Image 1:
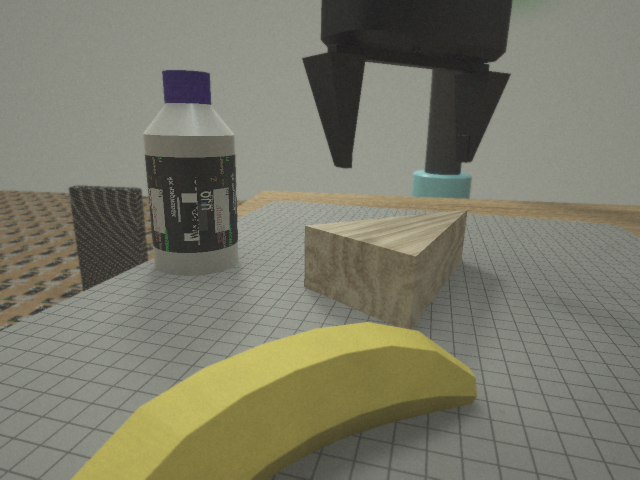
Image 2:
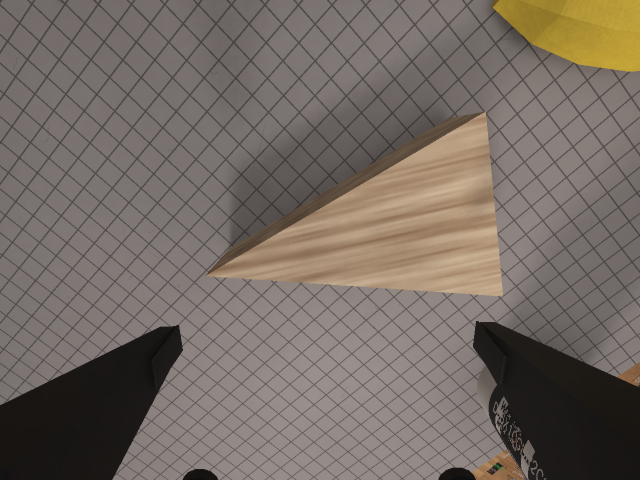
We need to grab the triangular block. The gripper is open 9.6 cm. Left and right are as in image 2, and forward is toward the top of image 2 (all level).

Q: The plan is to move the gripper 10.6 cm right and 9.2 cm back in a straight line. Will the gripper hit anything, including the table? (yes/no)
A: yes
